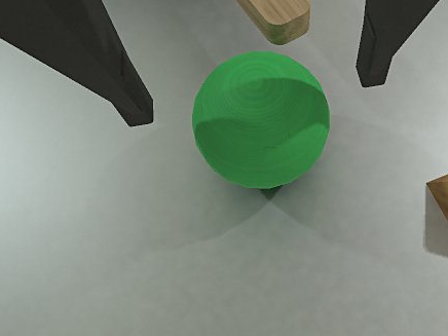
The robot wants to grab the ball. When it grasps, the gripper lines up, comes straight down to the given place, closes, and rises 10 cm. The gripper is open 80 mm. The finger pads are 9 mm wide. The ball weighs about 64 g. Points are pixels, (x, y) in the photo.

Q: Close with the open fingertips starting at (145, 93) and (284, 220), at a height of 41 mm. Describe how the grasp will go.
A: It slips out as the fingers close.
